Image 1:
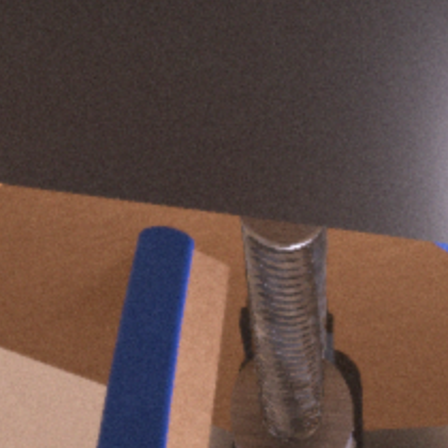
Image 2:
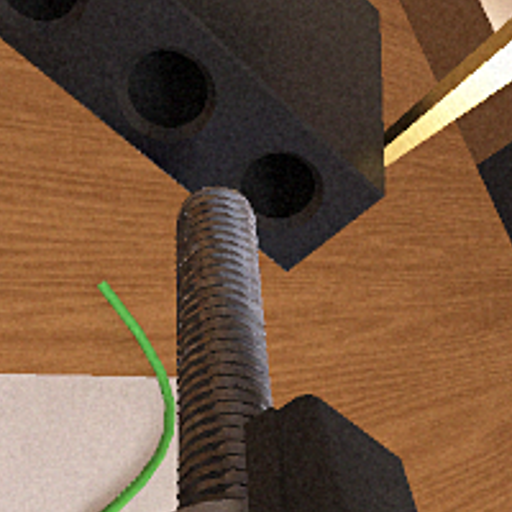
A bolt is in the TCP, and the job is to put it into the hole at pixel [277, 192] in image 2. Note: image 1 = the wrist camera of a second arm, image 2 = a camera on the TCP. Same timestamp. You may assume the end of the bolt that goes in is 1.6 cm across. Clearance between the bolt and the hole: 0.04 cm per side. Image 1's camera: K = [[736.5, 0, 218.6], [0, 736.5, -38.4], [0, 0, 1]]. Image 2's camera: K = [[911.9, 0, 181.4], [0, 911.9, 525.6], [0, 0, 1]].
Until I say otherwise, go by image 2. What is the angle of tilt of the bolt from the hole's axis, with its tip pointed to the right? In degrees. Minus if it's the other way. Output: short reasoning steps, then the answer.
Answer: Tip at [215, 219]
50 mm back along its center line: [224, 395]
If it were straight, that would be at [189, 406]
The difference has a component of 33.8 px to the right
At about 5.99 px/mm, that's 33.8 / 5.99 = 5.6 mm
Its back end leans asin(5.6 / 50) = 6° that way, so its tip points to the left
So: -6
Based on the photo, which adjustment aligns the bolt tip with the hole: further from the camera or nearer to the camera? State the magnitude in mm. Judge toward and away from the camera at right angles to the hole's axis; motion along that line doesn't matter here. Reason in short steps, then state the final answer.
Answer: Image 2: tip at [215, 219], hole at [277, 192]
Image 1: tip at [283, 206], hole at [392, 137]
Let g be the gap along the axis, d the offset away from image 2's camera, and s the offset to the right in image 2
s ≈ -12.4 mm
In image 2 it looks 5.7 mm out along the axis: 0.57 g + 0.82 d + 0.04 s = 5.7
In image 1 it looks 16.6 mm out along the axis: 0.55 g - 0.74 d + 0.39 s = 16.6
Solving: g = 25.4 mm, d = -10.1 mm
So: further, 10.1 mm
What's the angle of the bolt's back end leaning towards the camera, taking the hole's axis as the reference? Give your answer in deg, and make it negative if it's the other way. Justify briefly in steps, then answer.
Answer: If it were straight, the bolt would be seen about 37° from end-on
It's seen about 34° from end-on
Its back end leans 37 - 34 = 3° nearer to the camera, so its tip points further from the camera
So: 3
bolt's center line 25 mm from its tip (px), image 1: [286, 280]
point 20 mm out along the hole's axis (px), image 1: [378, 202]
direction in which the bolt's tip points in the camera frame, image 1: [-0.08, -0.79, -0.61]
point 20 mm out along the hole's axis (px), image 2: [272, 250]
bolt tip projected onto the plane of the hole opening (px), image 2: [225, 145]
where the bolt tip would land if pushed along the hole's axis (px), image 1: [286, 127]
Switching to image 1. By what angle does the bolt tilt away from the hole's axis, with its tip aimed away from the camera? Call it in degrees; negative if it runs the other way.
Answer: 6
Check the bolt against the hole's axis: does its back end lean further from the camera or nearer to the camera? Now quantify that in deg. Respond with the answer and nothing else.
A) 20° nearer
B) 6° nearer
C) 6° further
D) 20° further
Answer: B
